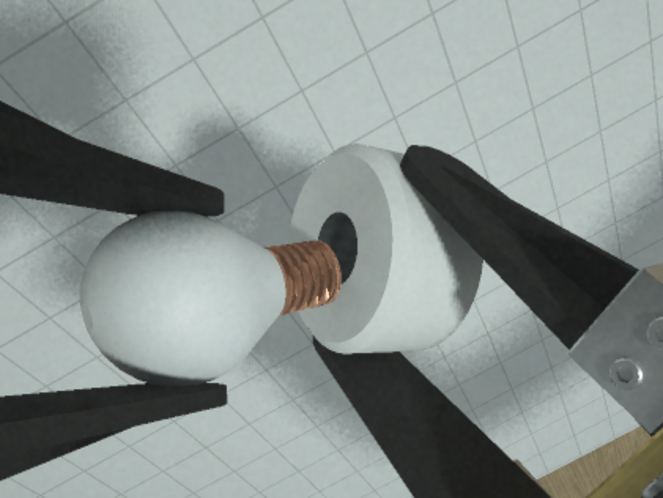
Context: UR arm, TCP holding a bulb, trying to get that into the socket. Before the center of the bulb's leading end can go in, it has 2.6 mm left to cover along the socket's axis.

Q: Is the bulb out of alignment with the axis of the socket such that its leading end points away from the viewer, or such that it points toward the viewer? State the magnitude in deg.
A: away, 4.5 degrees
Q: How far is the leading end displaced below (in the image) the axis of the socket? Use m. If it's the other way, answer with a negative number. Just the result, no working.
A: +0.0050
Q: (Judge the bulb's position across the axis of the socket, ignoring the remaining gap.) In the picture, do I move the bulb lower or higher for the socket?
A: Move it higher in the picture.
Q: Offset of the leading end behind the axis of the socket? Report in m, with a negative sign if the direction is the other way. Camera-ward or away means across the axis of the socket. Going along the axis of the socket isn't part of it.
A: +0.0009
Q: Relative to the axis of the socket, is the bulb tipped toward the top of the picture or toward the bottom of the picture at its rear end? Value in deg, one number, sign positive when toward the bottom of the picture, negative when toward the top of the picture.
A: +11.4
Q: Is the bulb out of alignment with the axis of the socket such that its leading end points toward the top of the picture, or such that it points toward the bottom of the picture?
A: up
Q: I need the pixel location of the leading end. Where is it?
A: (322, 272)
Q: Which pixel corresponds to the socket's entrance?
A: (336, 249)
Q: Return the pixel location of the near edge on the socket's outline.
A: (357, 250)
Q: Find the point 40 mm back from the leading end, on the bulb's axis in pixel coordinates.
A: (133, 308)
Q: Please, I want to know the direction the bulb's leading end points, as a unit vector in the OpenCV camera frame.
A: [0.73, -0.24, 0.64]
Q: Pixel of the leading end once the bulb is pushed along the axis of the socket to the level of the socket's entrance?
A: (332, 272)
